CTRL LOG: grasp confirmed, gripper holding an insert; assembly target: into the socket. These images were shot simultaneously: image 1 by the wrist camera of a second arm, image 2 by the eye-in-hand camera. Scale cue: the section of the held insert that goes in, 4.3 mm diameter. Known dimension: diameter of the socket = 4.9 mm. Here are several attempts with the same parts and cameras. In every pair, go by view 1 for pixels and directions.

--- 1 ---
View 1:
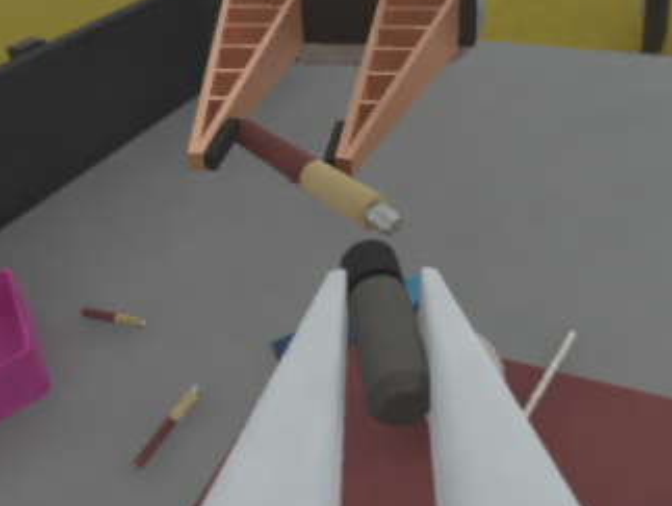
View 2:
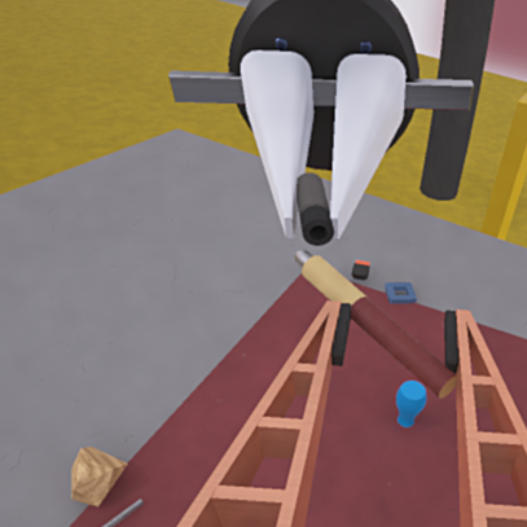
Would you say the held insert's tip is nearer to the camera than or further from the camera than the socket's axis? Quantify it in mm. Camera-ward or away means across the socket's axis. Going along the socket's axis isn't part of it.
1.4 mm further
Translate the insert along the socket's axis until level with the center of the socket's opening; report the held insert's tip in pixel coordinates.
[407, 259]

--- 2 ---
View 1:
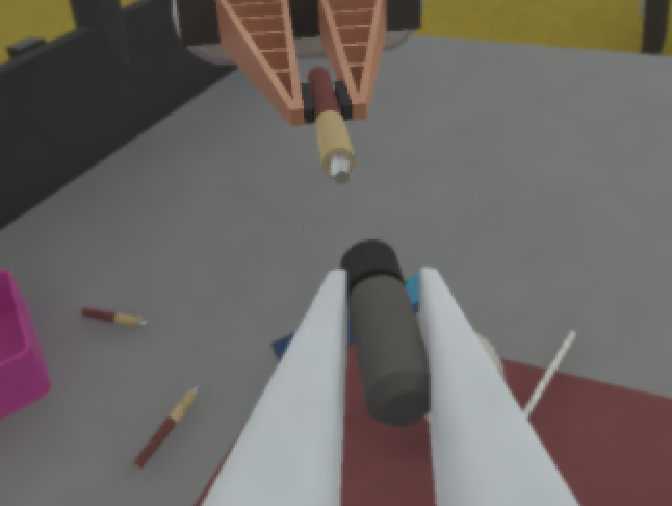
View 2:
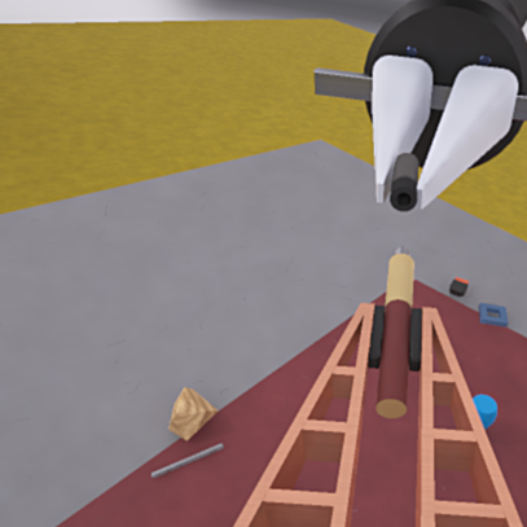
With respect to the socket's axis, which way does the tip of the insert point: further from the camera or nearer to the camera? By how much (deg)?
0 degrees
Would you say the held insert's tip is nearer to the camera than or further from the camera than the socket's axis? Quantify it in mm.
0.6 mm further
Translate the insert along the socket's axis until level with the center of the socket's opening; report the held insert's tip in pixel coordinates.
[363, 268]

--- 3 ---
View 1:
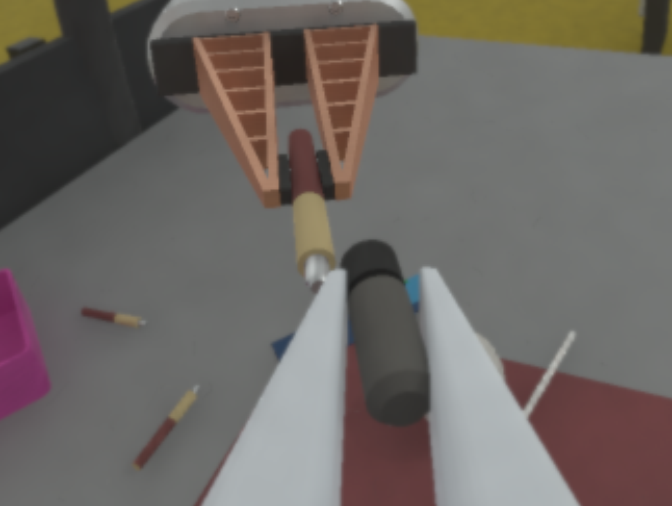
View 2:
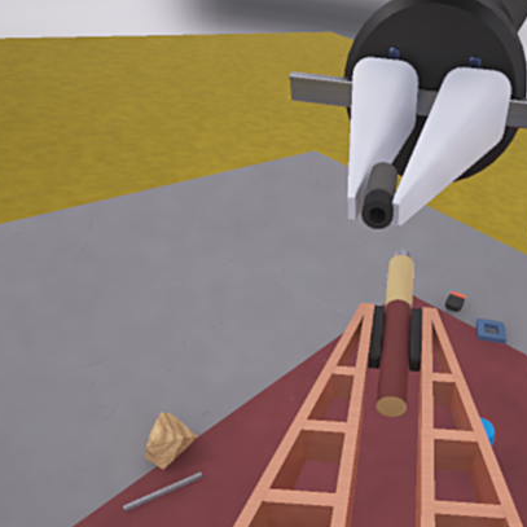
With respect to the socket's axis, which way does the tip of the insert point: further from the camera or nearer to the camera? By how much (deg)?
0 degrees
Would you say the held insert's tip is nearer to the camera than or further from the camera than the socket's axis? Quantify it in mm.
7.2 mm further
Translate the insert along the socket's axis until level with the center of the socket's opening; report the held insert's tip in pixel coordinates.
[322, 311]
